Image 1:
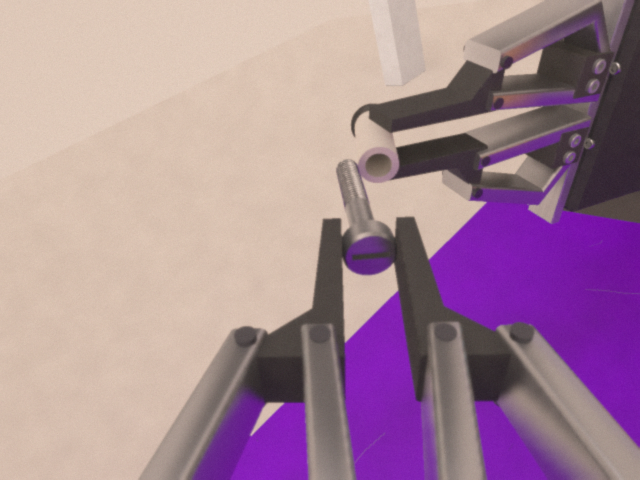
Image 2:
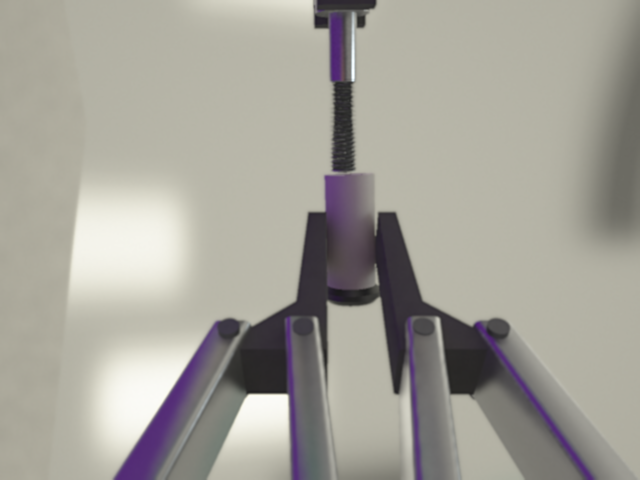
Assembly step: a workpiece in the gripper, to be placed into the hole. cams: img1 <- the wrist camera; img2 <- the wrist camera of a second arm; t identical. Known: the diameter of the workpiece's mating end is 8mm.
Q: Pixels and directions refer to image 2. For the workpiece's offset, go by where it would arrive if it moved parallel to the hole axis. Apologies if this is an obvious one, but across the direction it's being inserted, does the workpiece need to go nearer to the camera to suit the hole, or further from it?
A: nearer
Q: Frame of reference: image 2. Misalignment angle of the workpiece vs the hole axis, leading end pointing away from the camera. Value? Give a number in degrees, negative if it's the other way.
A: 6.0
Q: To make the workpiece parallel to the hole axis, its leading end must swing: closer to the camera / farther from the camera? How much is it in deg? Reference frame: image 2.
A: 6.0 deg closer
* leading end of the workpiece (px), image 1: [346, 168]
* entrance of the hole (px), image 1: [378, 165]
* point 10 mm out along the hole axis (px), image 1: [380, 179]
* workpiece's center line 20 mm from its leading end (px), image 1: [355, 198]
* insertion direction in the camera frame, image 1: [0.02, -0.61, 0.79]
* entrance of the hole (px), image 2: [349, 174]
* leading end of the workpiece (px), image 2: [343, 171]
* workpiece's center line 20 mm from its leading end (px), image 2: [342, 101]
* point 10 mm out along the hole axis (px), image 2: [348, 137]
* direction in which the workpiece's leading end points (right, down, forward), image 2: [0.02, 0.96, 0.28]
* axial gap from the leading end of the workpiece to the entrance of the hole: 0.5 mm
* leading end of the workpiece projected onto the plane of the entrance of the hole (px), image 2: [343, 172]
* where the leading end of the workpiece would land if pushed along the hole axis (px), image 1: [346, 167]
